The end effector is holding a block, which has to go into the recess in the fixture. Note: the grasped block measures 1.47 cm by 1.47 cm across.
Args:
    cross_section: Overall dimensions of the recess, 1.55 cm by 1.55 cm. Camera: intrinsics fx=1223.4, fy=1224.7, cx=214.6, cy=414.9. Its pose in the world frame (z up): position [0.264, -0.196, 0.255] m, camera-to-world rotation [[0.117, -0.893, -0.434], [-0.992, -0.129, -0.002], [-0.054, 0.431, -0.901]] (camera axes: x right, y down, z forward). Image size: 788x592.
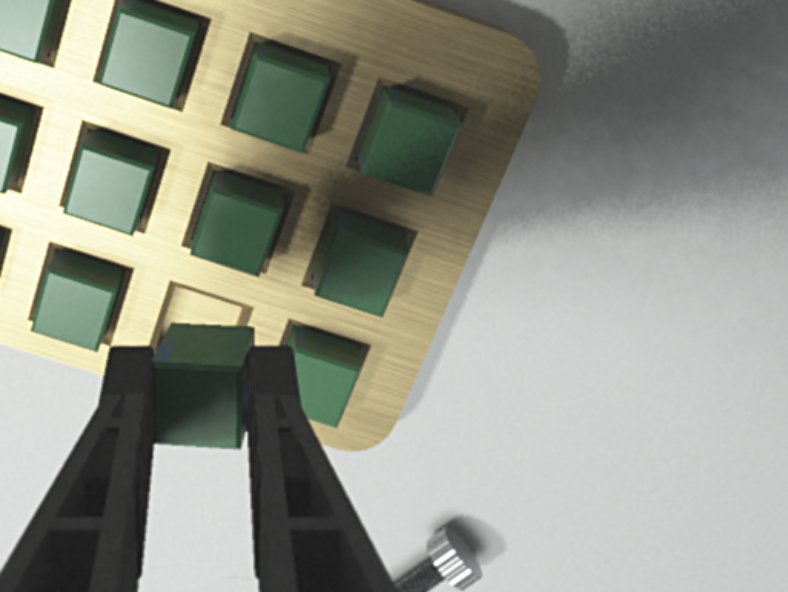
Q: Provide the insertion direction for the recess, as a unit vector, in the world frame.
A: [0.00, 0.00, -1.00]
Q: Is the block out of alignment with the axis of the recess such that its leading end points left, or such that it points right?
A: Right
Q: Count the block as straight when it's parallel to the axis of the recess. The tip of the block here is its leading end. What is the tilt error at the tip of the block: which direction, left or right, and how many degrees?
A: Right, 5°
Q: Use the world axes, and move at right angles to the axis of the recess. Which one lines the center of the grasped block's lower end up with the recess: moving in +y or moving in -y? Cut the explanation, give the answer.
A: +y
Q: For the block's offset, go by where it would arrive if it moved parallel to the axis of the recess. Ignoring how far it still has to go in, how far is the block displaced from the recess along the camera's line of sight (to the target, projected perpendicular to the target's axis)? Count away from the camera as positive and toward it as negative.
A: -13 mm
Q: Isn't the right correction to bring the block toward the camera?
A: No
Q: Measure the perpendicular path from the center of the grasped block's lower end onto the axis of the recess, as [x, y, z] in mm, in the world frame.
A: [-12.8, 4.1, 0.0]
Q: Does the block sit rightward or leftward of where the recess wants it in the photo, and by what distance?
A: Rightward, 4 mm
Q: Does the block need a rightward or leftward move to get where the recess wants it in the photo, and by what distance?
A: Leftward, 4 mm
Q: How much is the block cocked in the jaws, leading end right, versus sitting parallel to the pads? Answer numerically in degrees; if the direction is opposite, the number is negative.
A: 8
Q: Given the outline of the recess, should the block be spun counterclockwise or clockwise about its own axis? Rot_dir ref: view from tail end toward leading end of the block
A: Clockwise
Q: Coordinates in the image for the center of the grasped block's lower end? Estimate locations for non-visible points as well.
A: [213, 362]
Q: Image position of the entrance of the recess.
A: [198, 332]
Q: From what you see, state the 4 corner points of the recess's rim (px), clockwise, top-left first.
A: [174, 288], [244, 311], [222, 374], [153, 353]
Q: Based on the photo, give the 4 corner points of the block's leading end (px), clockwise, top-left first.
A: [176, 325], [251, 329], [249, 398], [177, 394]
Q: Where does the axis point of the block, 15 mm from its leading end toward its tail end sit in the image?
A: [200, 394]
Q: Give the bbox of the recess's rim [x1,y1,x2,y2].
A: [153, 288, 244, 374]
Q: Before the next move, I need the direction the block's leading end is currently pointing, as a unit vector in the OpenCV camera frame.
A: [0.14, -0.40, 0.91]
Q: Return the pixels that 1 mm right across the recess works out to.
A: 4.7
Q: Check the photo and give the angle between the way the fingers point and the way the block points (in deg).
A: 8
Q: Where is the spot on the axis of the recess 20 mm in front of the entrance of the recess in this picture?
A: [192, 369]
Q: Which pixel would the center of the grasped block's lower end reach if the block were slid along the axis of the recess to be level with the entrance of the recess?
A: [225, 278]
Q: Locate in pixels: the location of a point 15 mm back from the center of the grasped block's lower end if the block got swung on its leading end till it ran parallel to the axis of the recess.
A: [208, 397]
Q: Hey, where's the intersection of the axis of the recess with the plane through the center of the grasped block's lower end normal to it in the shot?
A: [182, 423]
